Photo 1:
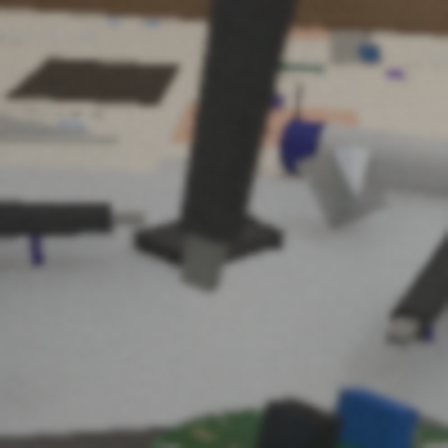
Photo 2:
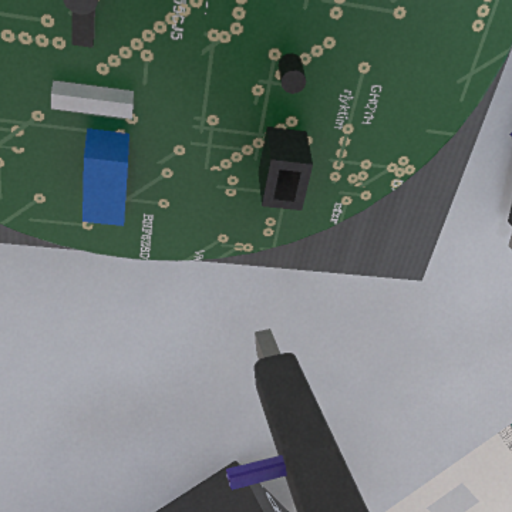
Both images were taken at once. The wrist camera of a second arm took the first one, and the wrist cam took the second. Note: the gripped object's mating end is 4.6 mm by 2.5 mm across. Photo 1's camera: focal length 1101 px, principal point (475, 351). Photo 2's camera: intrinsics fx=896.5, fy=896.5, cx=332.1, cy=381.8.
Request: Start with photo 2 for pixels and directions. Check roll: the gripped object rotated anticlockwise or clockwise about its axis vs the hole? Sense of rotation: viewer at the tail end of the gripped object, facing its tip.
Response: anticlockwise
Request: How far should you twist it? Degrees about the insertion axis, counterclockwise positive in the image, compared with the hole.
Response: -13
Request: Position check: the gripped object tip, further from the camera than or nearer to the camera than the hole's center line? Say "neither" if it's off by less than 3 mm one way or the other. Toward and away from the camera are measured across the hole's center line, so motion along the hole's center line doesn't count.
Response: further
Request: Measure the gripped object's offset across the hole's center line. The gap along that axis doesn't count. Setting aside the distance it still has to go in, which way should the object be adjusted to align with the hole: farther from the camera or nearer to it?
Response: Nearer
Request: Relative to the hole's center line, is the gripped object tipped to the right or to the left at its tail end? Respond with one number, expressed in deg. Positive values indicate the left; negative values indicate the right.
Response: -11
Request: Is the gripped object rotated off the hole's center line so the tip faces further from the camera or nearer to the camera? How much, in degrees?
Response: further, 3 deg
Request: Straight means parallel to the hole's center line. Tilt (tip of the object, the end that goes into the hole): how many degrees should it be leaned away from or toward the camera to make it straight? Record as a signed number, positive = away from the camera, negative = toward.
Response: -3°
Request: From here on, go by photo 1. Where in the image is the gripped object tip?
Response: (199, 286)
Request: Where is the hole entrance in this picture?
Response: (306, 407)
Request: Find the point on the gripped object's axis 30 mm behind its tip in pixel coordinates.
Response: (243, 60)
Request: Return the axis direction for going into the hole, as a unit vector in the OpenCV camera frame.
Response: [-0.27, 0.96, 0.13]
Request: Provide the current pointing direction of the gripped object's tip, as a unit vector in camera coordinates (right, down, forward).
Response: [-0.26, 0.91, 0.32]
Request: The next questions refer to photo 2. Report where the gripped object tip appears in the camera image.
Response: (263, 340)
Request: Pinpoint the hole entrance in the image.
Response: (287, 185)
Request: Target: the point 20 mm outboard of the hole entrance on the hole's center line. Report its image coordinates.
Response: (300, 279)
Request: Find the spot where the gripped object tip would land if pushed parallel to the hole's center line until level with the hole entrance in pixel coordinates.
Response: (259, 298)
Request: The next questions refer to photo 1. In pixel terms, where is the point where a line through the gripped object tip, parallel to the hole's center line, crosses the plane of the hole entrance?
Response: (182, 355)
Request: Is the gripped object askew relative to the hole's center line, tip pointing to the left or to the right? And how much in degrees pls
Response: right, 2 deg
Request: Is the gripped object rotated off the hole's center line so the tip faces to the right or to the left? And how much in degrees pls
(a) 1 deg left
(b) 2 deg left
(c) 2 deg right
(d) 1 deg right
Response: c
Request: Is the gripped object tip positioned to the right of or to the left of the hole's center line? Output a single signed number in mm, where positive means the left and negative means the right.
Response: 16.8
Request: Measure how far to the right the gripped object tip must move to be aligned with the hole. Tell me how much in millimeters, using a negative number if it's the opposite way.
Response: 16.8
